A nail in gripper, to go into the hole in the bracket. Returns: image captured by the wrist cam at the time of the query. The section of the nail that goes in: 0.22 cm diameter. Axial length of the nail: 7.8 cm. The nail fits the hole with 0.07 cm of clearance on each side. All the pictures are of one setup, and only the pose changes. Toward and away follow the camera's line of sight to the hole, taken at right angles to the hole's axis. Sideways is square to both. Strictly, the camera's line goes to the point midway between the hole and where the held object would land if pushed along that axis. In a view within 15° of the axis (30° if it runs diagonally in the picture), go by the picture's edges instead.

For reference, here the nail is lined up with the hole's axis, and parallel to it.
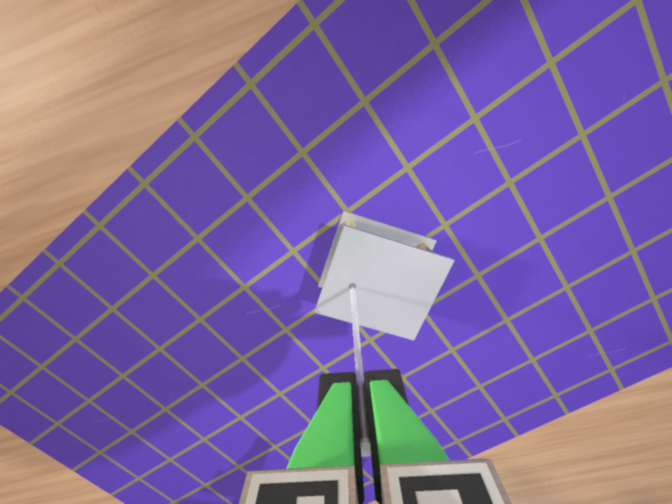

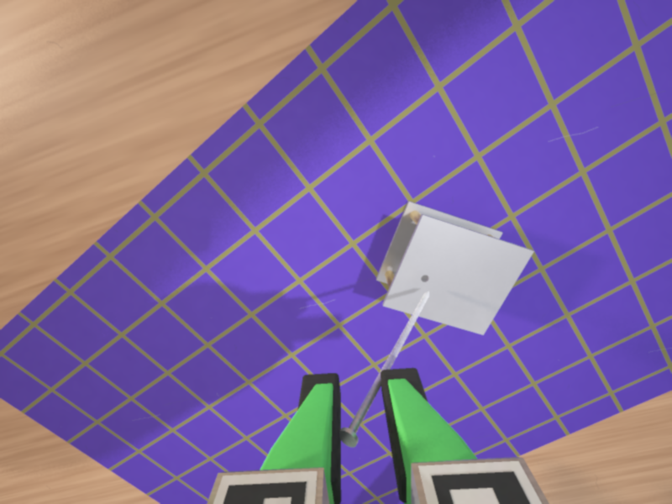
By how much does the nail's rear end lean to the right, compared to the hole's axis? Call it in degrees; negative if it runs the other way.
-25
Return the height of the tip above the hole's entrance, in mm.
5.2 mm

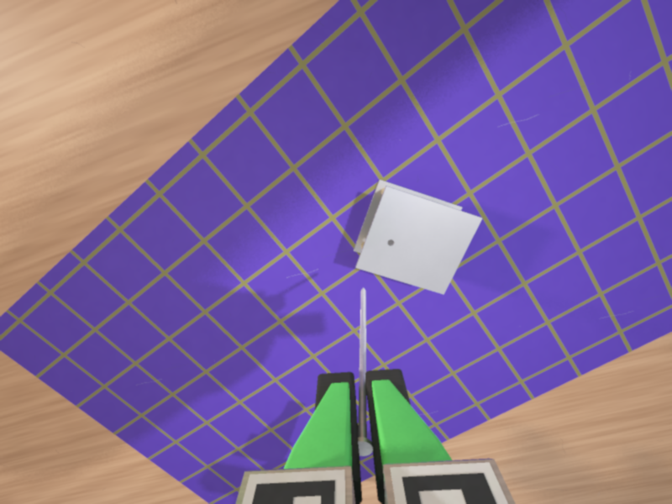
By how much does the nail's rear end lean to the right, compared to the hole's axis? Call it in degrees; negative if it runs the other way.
-4
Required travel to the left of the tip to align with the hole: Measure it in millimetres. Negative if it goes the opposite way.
-19.5
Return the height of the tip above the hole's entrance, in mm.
25.3 mm

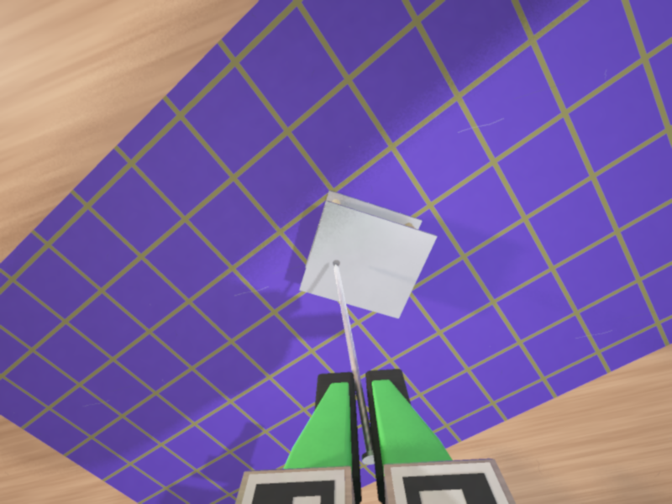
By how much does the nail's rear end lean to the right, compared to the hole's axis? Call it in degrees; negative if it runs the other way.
7
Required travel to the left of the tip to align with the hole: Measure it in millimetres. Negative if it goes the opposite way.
-0.3
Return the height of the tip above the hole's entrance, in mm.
7.5 mm

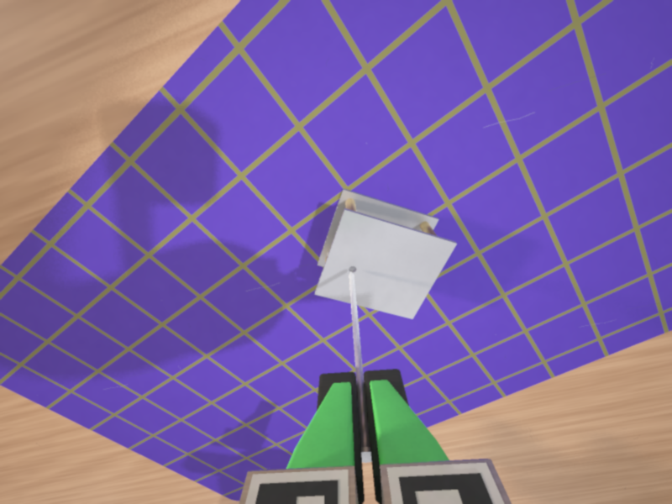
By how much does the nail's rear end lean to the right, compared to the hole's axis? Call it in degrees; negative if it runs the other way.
0
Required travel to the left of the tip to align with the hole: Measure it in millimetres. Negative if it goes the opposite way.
-0.8
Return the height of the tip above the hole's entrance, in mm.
3.0 mm

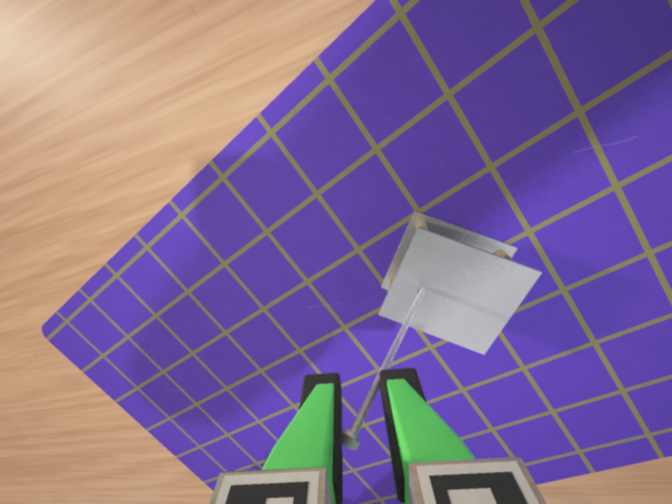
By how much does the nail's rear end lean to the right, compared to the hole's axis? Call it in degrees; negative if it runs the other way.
-17
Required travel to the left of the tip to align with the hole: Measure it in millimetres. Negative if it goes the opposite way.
1.7
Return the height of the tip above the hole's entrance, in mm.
0.2 mm

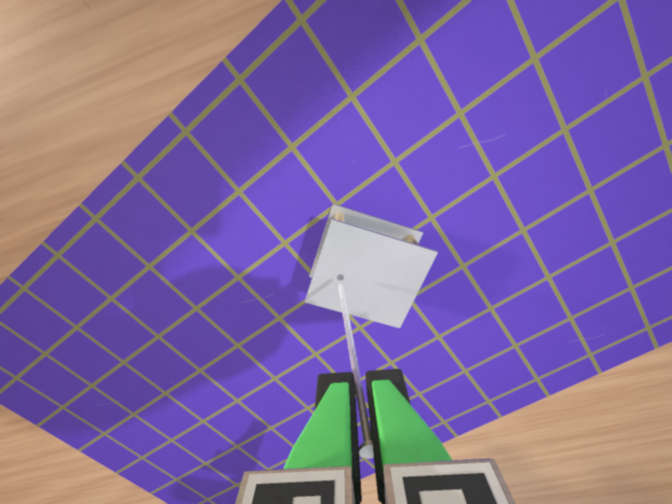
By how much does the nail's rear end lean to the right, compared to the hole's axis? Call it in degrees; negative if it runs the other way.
5
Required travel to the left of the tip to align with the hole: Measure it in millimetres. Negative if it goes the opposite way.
-0.1
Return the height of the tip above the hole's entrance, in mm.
8.2 mm

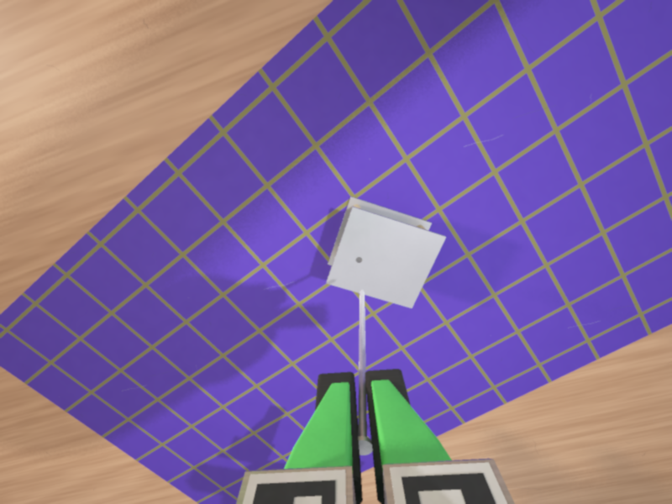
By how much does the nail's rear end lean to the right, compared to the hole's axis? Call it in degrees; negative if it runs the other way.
-4
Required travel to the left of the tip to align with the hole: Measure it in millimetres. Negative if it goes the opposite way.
-0.7
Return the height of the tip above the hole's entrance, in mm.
27.5 mm
